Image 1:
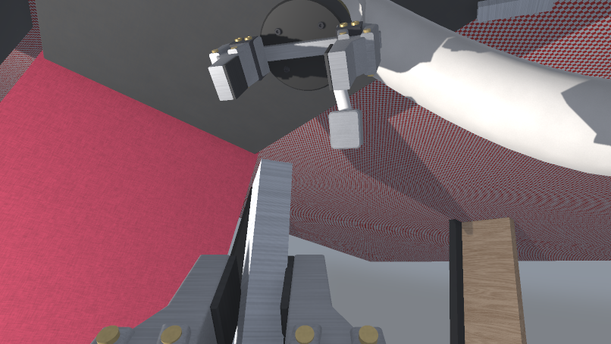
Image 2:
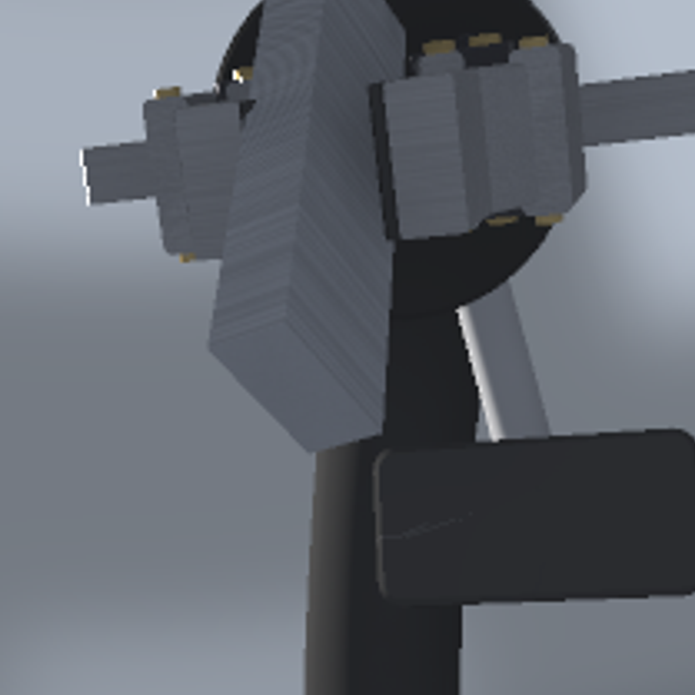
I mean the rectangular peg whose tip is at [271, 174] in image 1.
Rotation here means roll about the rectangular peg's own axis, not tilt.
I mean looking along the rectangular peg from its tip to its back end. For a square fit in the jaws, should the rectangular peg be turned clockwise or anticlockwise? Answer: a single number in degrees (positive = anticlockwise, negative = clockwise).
-18

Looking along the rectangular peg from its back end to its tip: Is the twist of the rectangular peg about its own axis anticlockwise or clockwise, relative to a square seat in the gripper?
Clockwise

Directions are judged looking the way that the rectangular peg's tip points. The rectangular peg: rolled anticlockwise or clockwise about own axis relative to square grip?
Clockwise
